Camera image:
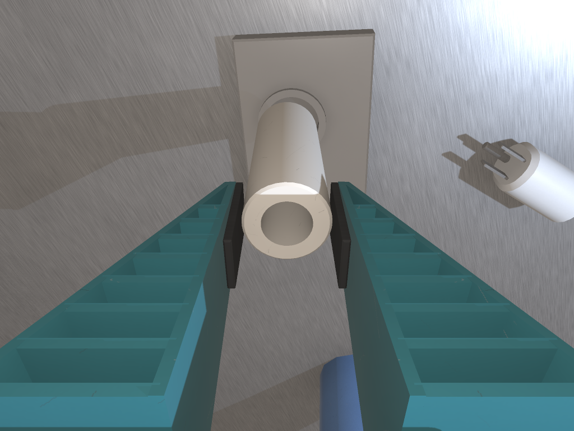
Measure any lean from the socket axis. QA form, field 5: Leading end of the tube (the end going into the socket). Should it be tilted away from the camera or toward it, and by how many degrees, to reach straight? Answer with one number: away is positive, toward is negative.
-3°
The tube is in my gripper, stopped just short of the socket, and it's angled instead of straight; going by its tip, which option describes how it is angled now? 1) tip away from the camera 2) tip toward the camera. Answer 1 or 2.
1
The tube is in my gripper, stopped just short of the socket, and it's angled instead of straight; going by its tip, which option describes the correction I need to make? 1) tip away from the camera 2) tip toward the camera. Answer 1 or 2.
2
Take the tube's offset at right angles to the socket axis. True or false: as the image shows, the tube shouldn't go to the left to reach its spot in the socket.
True
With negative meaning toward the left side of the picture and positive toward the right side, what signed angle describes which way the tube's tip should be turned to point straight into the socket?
+4°
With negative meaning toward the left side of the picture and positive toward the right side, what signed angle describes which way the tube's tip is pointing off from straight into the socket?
-4°
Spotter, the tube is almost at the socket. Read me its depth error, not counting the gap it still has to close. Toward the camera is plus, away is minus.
+6.9 mm
